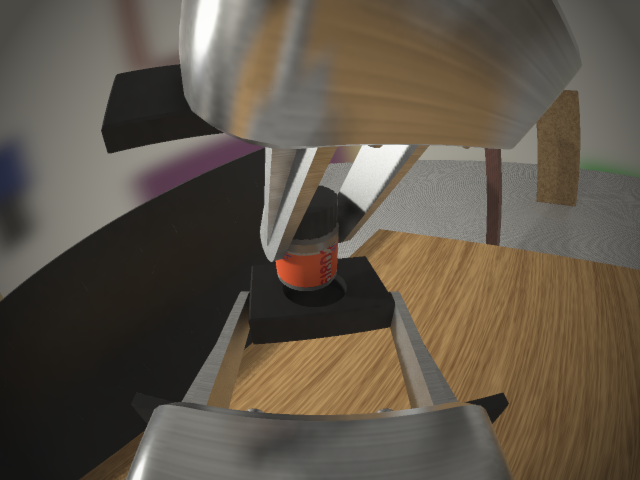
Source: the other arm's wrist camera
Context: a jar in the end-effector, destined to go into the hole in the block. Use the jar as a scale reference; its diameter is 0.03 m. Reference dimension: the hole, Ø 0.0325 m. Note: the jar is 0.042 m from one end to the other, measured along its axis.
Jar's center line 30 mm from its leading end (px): [305, 222]
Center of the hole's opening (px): [314, 286]
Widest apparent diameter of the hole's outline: 64 px
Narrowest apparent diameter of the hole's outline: 38 px
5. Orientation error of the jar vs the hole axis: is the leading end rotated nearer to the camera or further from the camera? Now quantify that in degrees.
Further, 9°
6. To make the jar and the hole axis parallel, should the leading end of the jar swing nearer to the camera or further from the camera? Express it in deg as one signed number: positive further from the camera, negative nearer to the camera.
-9
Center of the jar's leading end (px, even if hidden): [307, 272]
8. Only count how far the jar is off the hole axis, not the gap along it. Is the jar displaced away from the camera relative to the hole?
Yes
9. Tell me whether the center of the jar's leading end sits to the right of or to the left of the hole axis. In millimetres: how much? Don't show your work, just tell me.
Left, 3.7 mm
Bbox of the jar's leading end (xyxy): [281, 256, 332, 290]
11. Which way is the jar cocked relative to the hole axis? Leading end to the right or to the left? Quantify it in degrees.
Right, 1°
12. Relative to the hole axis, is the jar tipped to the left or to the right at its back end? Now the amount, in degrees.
Left, 1°
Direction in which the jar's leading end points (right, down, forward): [0.00, 0.82, 0.58]
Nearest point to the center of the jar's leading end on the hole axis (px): [314, 277]
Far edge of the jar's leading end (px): [307, 256]
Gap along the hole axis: 5.5 mm
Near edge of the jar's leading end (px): [307, 290]
